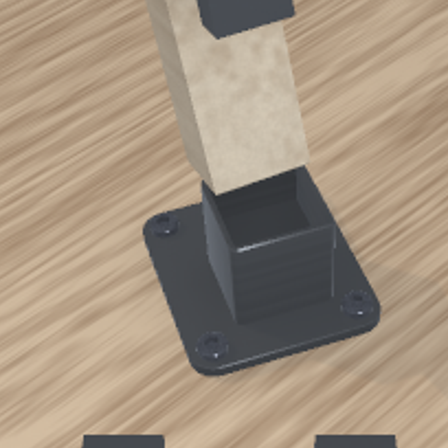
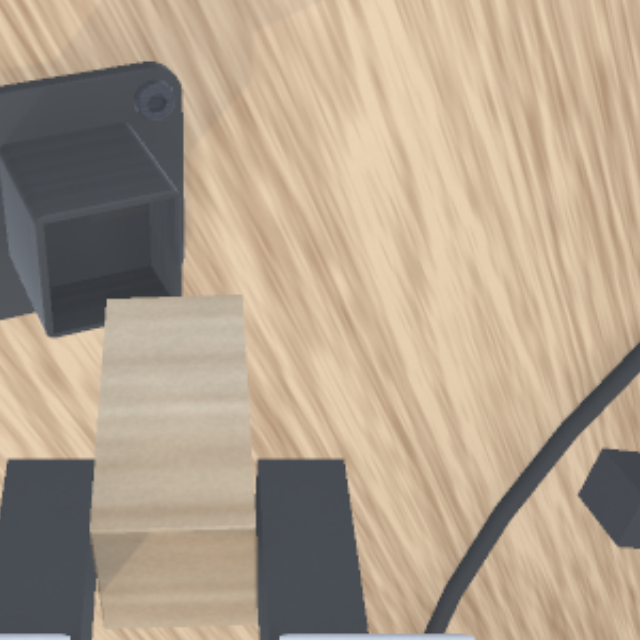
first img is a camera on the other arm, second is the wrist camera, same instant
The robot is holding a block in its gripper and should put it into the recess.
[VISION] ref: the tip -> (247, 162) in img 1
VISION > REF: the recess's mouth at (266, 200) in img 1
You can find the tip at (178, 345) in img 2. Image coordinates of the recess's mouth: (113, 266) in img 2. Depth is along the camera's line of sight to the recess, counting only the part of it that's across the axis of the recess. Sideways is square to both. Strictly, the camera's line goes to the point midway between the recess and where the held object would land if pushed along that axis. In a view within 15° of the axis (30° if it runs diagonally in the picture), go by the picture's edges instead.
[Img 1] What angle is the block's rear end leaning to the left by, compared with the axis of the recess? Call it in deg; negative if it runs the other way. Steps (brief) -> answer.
Tip at (247, 162)
20 mm back along its center line: (225, 68)
If it were straight, that would be at (242, 83)
The difference has a component of 16.8 px to the left
At about 5.3 px/mm, that's 16.8 / 5.3 = 3.2 mm
Its rear end leans asin(3.2 / 20) = 9° that way, so its tip points to the right
=> +9

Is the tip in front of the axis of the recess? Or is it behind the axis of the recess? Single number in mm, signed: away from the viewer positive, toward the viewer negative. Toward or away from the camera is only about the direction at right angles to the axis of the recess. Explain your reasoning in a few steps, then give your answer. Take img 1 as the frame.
Img 1: tip at (247, 162), recess at (266, 200)
Img 2: tip at (178, 345), recess at (113, 266)
Let g be the gap along the axis, d the offset away from img 1's camera, and s the offset to the right in img 1
s ≈ -3.4 mm
In img 1 it looks 7.7 mm out along the axis: 0.71 g + 0.7 d + 0.01 s = 7.7
In img 2 it looks 15.2 mm out along the axis: 0.61 g - 0.49 d - 0.62 s = 15.2
Solving: g = 16.7 mm, d = -5.9 mm
=> -5.9

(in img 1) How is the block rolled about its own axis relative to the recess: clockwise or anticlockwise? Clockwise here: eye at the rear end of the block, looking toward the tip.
Anticlockwise

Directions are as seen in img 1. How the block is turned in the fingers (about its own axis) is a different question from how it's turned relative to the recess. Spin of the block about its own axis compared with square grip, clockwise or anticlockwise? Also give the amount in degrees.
Anticlockwise, 3 degrees

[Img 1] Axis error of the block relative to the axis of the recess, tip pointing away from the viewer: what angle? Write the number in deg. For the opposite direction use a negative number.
-19
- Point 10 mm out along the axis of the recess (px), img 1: (264, 166)
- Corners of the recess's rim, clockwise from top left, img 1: (205, 181), (295, 157), (329, 221), (234, 247)
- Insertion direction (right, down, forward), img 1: [0.05, 0.65, 0.76]
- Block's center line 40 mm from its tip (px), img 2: (176, 557)
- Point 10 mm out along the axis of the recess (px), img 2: (133, 301)
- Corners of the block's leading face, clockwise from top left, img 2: (106, 297), (242, 292), (244, 390), (118, 394)
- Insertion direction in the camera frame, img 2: [-0.35, -0.55, 0.76]
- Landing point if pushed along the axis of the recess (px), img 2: (142, 286)
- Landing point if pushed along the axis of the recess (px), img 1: (251, 221)
